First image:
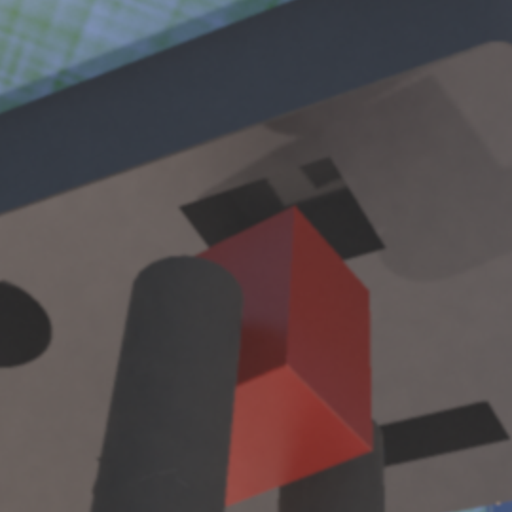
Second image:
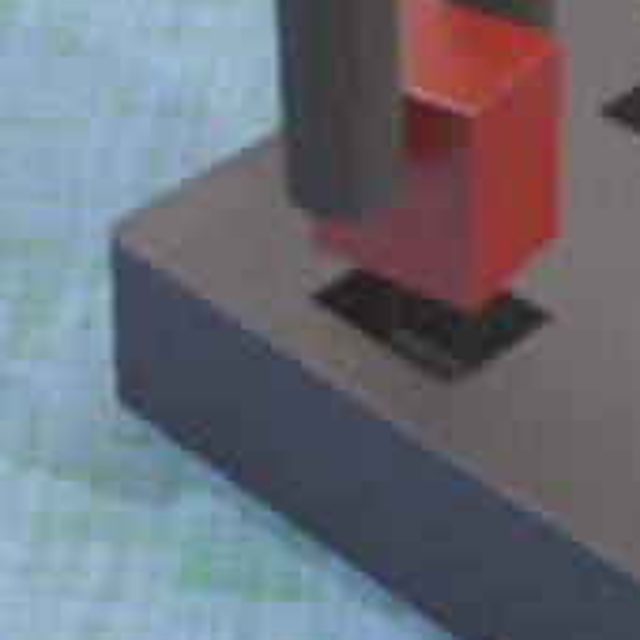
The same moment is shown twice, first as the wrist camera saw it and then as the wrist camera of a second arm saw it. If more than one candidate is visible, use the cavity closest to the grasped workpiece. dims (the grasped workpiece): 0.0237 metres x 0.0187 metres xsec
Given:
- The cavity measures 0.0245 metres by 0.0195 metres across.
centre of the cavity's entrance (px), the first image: (282, 227)
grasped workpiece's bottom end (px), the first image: (262, 282)
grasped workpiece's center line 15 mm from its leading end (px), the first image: (256, 362)
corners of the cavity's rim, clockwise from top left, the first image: (177, 206), (329, 156), (386, 248), (241, 291)
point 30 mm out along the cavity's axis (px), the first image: (265, 389)
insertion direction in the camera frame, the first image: [0.09, -0.70, 0.71]
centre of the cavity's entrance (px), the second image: (430, 307)
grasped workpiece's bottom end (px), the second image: (435, 242)
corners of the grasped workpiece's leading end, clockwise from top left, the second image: (312, 248), (399, 176), (558, 236), (473, 314)
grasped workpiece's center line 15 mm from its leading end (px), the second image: (433, 139)
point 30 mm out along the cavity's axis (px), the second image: (440, 108)
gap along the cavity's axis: 12 mm
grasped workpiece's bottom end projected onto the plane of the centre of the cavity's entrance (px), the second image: (431, 318)
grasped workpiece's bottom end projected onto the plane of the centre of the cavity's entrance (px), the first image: (269, 223)

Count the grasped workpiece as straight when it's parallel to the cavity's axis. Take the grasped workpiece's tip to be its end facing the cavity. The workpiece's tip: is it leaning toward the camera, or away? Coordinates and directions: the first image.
away

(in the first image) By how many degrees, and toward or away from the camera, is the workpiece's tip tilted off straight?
2.7 degrees, away from the camera.

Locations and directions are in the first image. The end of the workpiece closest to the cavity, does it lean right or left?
It leans left.

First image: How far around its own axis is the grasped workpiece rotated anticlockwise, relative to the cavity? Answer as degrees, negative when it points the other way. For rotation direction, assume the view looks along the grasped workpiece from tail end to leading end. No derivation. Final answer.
+7.9

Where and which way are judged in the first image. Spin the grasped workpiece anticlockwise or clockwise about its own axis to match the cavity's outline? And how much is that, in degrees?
7.9 degrees clockwise
